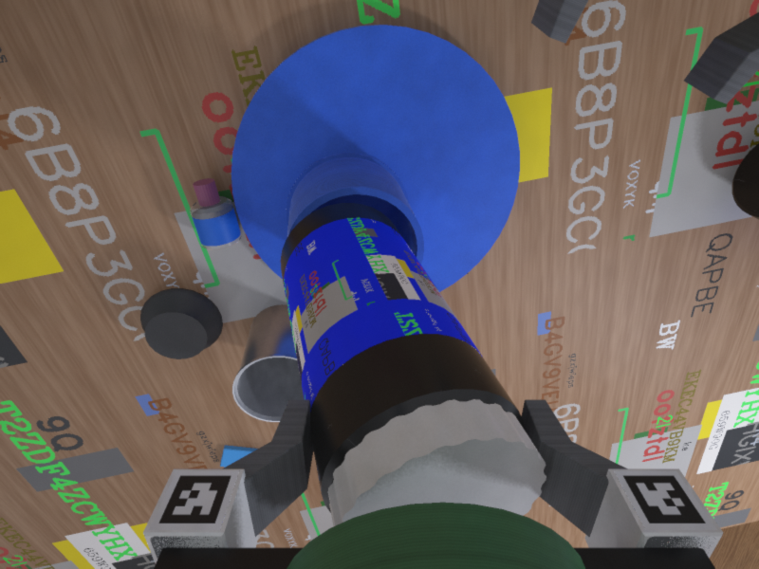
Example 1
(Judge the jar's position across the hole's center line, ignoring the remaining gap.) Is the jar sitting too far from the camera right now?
No

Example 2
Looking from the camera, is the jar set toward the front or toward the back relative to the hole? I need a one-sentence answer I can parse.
It is set toward the front.

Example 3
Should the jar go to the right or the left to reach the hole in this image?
The right

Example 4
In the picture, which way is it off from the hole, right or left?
left

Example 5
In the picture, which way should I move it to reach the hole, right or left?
right

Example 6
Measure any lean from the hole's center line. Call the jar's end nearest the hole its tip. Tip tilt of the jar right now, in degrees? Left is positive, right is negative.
+7.5°

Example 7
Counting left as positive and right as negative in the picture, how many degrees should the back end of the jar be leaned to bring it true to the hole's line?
7.5°

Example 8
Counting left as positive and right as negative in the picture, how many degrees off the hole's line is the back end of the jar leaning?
-7.5°

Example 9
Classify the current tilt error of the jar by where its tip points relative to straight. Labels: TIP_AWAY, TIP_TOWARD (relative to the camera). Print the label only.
TIP_TOWARD
